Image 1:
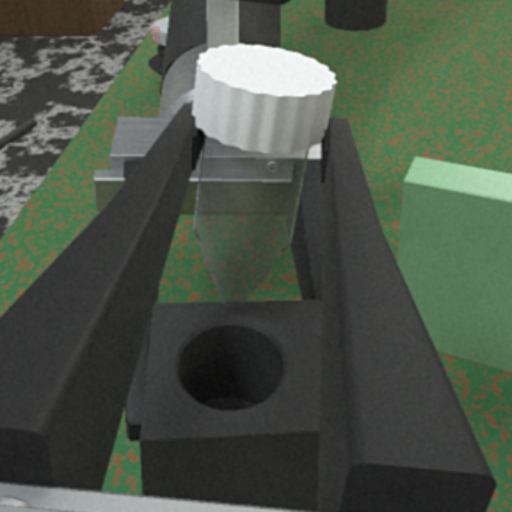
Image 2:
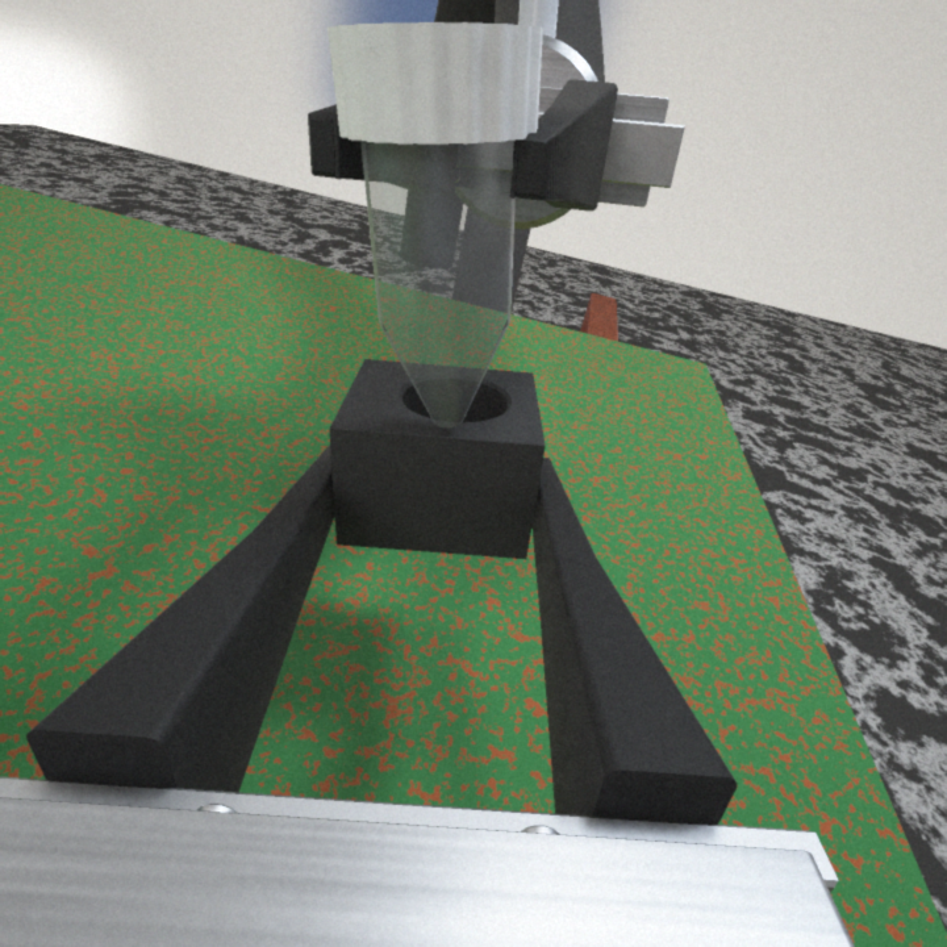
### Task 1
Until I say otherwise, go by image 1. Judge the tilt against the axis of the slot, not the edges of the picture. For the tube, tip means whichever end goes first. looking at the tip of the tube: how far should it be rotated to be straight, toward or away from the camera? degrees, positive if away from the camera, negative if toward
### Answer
+4°
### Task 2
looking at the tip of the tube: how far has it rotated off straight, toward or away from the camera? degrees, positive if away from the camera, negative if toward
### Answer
-4°
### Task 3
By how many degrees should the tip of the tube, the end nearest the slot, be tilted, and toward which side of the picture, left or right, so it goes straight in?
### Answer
4° to the right
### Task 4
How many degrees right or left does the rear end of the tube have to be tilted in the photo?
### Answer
4° left.
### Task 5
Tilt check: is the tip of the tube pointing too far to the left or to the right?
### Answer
left
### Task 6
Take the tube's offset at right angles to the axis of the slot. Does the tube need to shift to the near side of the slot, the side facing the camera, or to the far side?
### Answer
near
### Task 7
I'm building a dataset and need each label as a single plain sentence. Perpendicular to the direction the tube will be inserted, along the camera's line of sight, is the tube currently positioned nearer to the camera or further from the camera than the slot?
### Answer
It is positioned further from the camera.
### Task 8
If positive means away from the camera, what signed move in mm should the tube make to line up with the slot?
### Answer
-18.8 mm
